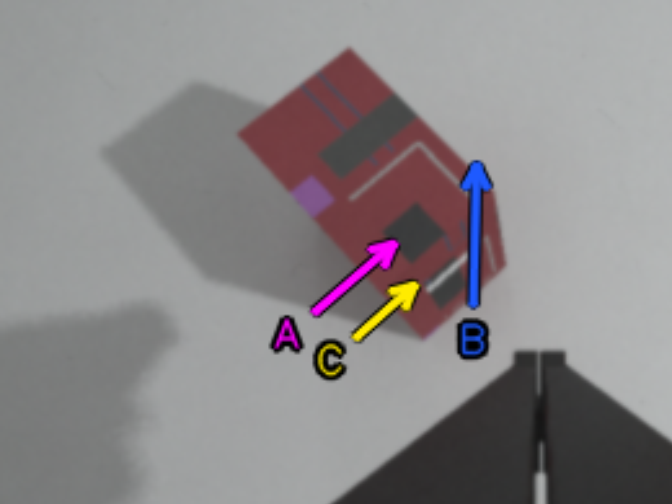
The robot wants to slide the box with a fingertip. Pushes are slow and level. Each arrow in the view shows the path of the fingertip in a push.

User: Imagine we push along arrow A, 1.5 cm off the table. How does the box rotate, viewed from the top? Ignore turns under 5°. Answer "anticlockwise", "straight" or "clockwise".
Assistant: straight
